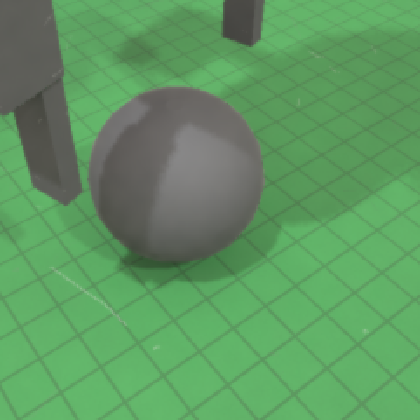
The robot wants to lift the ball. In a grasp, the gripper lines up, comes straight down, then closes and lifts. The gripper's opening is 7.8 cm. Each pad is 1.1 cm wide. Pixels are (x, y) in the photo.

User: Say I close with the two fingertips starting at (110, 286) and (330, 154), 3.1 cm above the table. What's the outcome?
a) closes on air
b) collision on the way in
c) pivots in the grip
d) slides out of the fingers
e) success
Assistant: d
